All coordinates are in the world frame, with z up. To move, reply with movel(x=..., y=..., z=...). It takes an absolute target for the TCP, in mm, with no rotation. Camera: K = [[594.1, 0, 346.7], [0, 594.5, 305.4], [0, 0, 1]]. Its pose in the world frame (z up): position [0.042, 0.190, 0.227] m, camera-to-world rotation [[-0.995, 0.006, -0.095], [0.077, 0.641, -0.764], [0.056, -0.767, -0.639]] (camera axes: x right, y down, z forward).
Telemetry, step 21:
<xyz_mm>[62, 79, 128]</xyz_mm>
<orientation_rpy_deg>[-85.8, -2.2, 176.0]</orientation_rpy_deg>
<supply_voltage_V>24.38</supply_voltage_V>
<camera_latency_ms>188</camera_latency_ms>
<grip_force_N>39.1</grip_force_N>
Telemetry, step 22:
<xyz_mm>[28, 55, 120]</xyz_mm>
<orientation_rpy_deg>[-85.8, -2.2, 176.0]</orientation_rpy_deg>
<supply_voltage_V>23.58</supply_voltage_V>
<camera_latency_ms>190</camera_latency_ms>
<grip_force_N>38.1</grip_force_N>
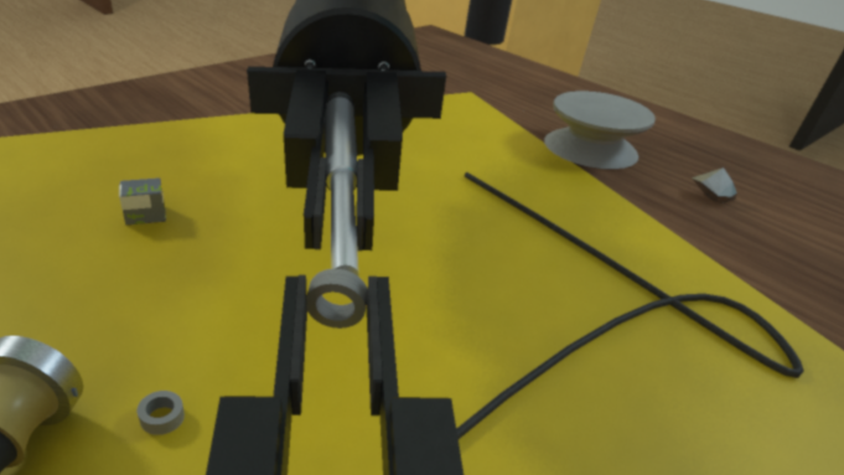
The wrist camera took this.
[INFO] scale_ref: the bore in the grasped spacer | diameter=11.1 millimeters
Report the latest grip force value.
38.1 N

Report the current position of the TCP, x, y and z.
[28, 55, 120]

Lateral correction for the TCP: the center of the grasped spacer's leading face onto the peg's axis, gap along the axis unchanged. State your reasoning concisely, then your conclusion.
Now at [28, 55, 120]
Move by [-2, 0, -1]
x: 28 - 2 = 26
y: 55 + 0 = 55
z: 120 - 1 = 119
Answer: movel(x=26, y=55, z=119)

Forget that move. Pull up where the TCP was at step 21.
[62, 79, 128]
